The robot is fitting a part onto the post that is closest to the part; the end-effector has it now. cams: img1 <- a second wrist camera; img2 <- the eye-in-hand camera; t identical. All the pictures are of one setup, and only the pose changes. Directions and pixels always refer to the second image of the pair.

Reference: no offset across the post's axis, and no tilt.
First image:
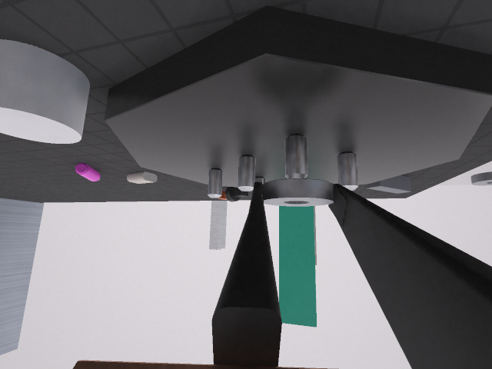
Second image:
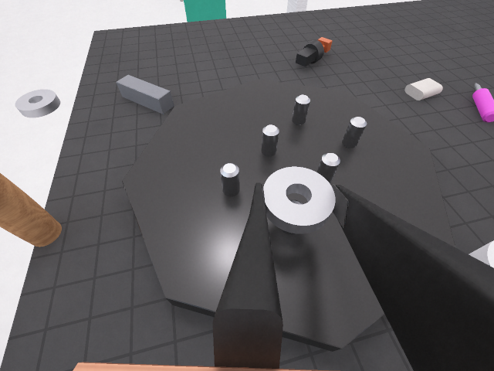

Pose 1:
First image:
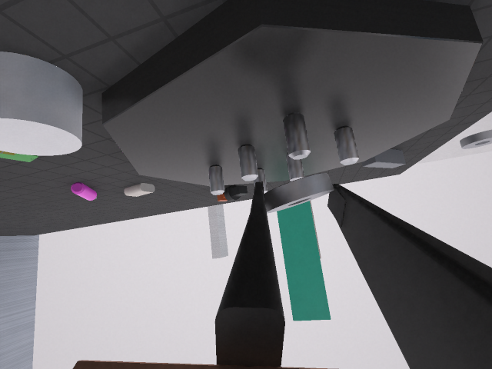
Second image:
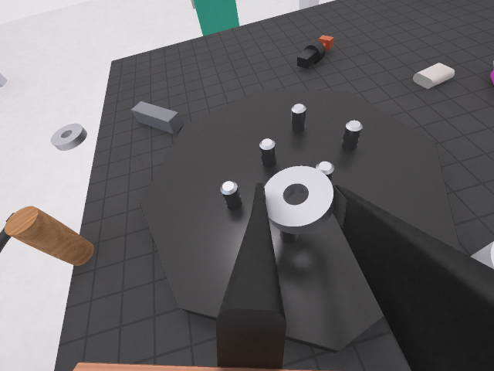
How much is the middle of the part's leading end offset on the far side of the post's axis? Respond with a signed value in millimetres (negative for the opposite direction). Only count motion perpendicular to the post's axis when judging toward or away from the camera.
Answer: 2

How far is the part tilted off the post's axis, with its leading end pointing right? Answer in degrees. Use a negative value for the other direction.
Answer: 11

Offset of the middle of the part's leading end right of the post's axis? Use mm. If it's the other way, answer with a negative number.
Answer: 6
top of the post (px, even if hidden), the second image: (288, 218)
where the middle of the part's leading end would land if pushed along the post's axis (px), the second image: (298, 216)

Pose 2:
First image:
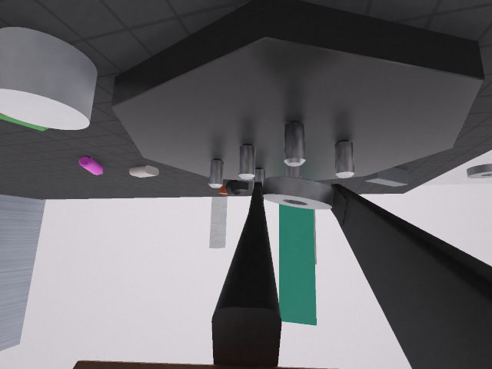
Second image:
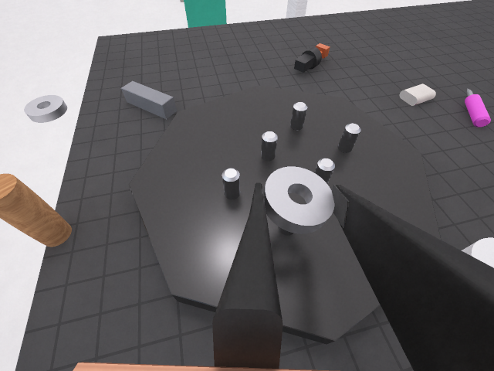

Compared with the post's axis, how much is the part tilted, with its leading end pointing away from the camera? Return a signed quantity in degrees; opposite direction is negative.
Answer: -3

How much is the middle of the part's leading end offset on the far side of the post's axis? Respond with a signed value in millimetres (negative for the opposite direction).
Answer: -4

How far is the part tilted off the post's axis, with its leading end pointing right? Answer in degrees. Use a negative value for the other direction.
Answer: -9
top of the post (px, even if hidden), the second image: (292, 209)
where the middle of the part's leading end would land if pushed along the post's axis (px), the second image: (291, 215)
